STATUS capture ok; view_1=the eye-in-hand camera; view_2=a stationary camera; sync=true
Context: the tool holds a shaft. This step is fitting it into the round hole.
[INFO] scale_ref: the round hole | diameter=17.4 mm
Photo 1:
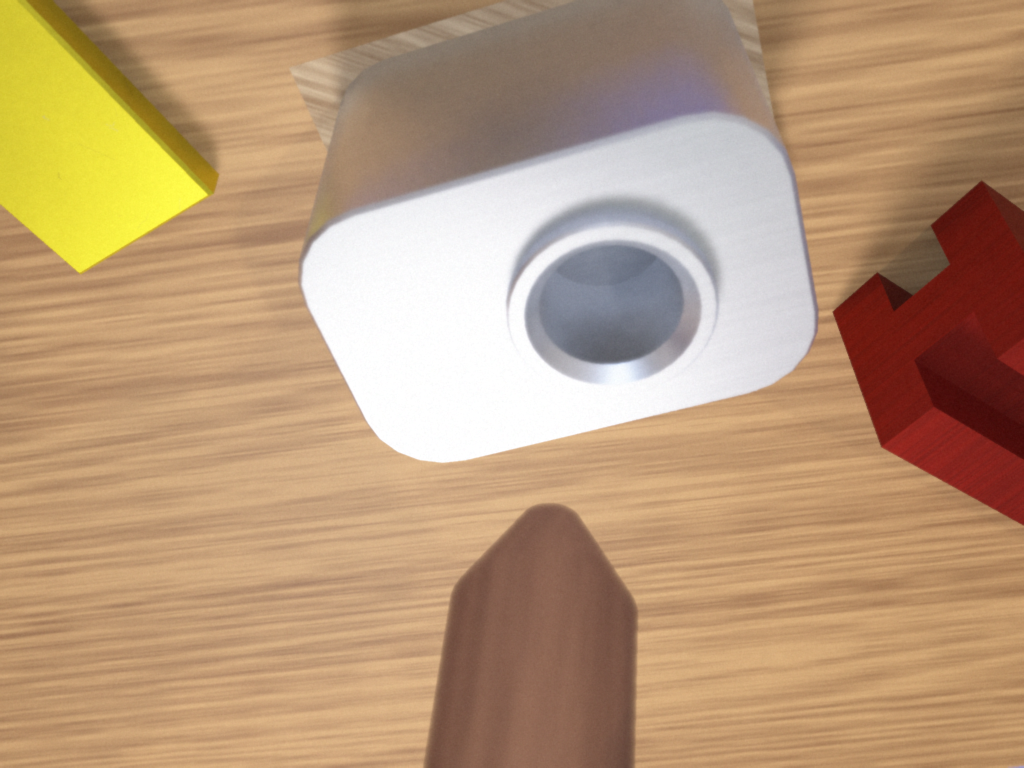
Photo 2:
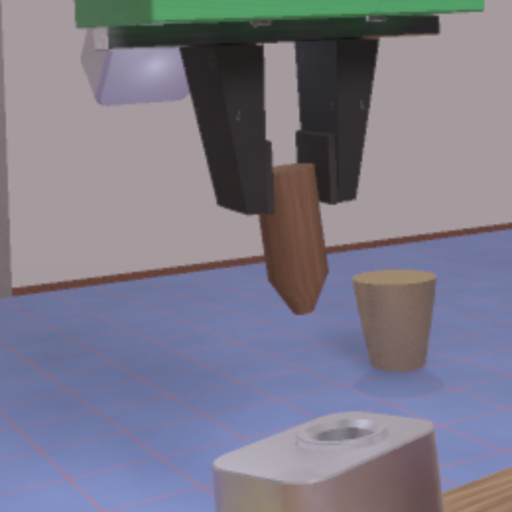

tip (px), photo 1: (551, 522)
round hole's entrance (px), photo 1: (612, 316)
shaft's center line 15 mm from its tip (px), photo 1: (539, 658)
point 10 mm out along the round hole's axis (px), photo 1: (618, 367)
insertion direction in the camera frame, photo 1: [-0.01, -0.63, 0.78]
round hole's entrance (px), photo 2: (341, 429)
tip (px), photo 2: (303, 311)
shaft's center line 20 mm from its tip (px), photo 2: (293, 239)
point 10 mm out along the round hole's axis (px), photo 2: (337, 392)
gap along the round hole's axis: 33.5 mm
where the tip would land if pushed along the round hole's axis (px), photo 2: (317, 436)
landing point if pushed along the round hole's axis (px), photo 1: (543, 320)

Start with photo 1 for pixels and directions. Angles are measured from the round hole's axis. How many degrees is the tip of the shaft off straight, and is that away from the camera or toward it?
6°, toward the camera

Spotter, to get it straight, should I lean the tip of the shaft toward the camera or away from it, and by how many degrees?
Away from the camera, 6°

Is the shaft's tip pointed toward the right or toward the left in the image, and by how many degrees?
Toward the right, 6°

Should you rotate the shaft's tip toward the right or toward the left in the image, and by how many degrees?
Toward the left, 6°

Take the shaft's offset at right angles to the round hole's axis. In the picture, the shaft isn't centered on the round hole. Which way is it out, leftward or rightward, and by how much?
Leftward, 8.2 mm

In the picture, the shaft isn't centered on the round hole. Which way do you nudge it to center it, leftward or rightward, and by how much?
Rightward, 8.2 mm

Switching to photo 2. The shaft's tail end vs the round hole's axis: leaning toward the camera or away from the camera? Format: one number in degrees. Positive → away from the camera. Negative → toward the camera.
-8

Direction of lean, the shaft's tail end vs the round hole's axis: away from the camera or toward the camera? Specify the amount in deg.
8° toward
